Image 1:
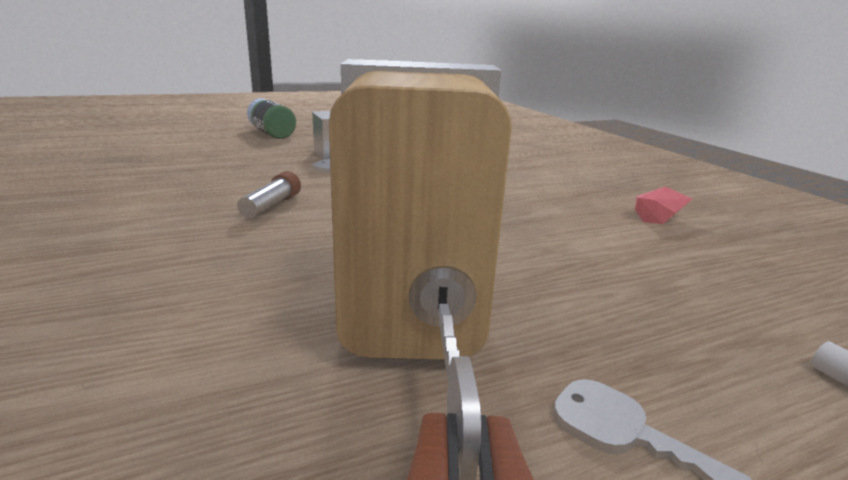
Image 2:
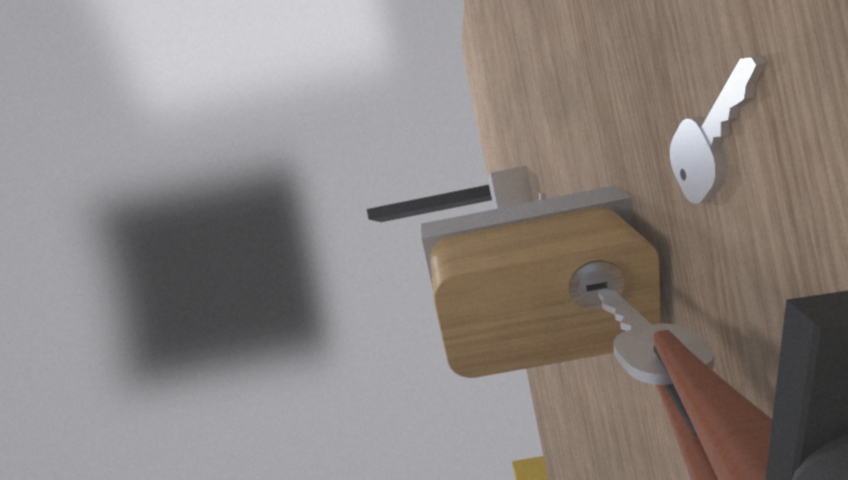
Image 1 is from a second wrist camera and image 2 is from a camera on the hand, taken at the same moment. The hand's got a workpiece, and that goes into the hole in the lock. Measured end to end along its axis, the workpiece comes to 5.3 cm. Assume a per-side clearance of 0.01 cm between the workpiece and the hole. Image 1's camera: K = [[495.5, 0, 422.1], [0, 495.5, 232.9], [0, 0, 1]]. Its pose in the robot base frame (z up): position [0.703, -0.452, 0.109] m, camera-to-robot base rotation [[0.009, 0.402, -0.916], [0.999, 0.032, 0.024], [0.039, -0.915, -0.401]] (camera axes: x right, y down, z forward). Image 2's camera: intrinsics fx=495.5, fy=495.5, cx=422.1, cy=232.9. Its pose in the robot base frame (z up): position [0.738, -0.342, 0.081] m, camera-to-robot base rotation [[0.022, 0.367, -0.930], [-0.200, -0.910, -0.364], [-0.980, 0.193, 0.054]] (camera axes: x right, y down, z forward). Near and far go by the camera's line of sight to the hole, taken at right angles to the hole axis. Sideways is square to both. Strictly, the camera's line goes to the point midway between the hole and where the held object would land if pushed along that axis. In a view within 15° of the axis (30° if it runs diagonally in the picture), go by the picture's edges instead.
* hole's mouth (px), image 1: (442, 298)
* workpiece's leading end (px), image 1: (443, 307)
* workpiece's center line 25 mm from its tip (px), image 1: (453, 366)
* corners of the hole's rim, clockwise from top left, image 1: (438, 286), (447, 286), (446, 309), (437, 309)
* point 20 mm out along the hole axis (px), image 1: (446, 337)
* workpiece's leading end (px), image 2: (601, 292)
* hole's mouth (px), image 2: (596, 286)
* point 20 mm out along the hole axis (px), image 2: (617, 314)
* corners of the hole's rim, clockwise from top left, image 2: (585, 285), (607, 281), (607, 287), (586, 291)
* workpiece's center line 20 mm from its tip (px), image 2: (627, 318)
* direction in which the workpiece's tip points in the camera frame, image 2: [-0.08, -0.30, 0.95]
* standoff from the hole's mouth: 5.0 mm
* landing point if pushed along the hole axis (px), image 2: (596, 286)
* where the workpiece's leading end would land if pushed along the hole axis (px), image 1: (442, 298)
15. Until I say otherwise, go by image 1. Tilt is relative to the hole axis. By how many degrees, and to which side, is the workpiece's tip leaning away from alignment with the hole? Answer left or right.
3 degrees, left
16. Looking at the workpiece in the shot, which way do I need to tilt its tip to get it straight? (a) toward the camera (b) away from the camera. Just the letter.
b
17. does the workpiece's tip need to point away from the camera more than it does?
yes
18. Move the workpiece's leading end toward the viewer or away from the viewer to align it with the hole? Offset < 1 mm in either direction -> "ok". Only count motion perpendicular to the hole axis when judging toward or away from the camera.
ok
